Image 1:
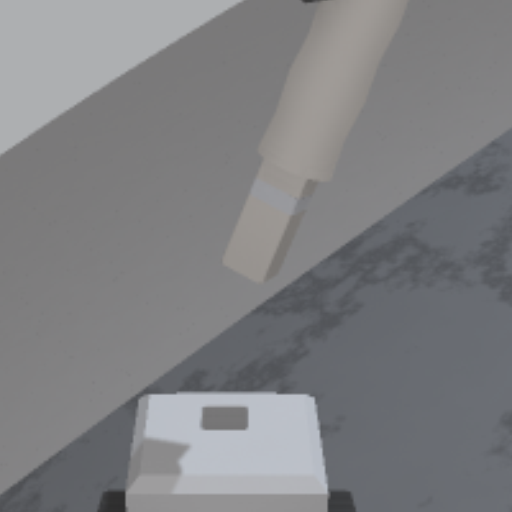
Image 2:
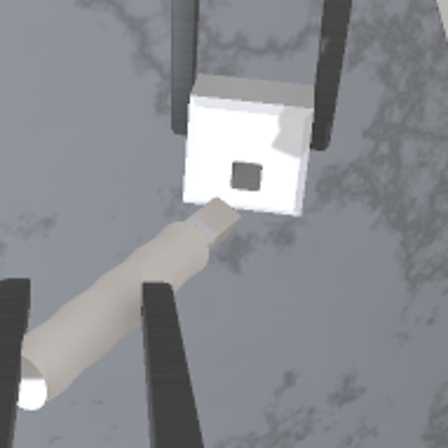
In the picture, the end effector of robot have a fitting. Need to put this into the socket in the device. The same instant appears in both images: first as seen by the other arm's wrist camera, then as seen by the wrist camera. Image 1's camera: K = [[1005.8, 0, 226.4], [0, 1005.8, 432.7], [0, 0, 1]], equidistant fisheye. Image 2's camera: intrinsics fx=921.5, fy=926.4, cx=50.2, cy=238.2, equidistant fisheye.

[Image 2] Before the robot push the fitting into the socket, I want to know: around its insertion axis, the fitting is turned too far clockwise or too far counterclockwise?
Too far clockwise
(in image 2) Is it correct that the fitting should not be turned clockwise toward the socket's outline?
Yes
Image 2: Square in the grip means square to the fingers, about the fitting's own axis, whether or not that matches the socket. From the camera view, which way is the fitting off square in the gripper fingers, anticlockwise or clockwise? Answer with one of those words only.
clockwise
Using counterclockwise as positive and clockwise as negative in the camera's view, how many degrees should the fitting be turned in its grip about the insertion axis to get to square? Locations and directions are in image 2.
+25°
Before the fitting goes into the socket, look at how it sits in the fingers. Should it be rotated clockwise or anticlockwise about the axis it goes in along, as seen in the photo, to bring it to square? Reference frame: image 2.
It should be rotated anticlockwise.
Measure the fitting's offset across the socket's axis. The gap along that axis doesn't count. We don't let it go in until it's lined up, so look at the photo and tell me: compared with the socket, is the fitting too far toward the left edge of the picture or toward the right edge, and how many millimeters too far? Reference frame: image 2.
Toward the left edge, 4.0 mm
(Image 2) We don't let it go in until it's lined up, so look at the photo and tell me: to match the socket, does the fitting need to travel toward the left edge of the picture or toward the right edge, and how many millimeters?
Toward the right edge, 4.0 mm
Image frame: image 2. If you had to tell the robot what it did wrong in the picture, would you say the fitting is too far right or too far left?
I'd say it's too far left.
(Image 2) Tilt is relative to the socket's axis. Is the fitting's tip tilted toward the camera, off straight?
Yes.
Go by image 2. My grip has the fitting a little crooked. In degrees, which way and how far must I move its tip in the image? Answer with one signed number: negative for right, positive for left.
21°
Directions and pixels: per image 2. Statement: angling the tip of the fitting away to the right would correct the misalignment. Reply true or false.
false
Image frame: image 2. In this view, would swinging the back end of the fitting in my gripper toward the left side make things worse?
Yes
